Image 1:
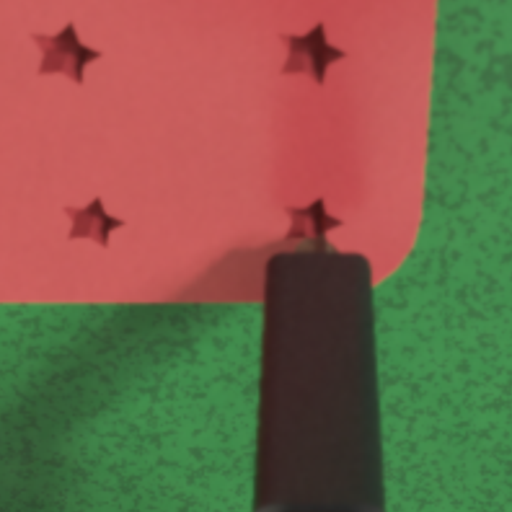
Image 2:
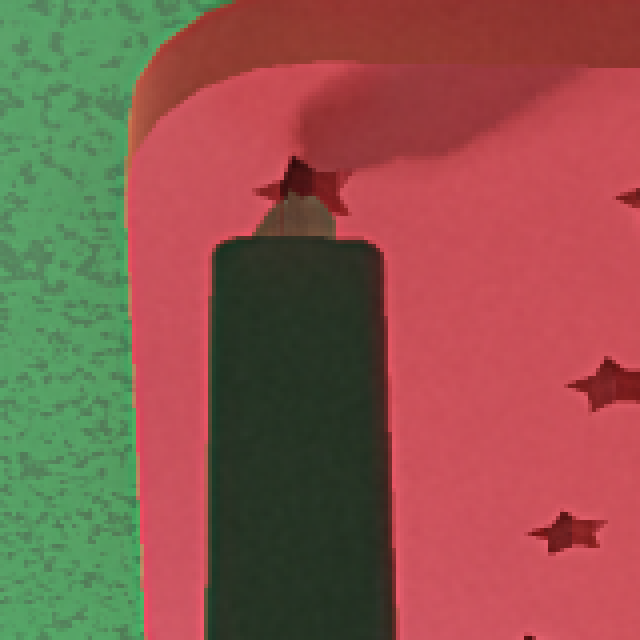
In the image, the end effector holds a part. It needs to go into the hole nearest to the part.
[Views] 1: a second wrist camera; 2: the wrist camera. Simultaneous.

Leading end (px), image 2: (296,205)
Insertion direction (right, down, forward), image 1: [0.00, -0.64, 0.77]
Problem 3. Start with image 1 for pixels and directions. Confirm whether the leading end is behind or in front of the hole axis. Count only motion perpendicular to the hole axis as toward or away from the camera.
Behind
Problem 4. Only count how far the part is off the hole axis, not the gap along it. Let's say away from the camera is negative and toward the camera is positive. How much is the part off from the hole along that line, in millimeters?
-1.1 mm
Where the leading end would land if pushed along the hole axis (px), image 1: (318,231)
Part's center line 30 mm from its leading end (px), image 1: (319,467)
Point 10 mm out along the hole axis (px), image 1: (310,284)
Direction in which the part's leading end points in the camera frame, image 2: [0.00, -0.89, 0.45]
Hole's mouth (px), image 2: (307,192)
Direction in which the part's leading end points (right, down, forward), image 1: [0.00, -0.65, 0.76]
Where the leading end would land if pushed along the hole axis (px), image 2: (295,179)
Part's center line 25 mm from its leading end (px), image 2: (299,550)
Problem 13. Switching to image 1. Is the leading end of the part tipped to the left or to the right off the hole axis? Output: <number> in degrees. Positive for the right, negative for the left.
0
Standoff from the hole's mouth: 2.1 mm
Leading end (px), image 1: (318,243)
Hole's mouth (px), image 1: (311,222)
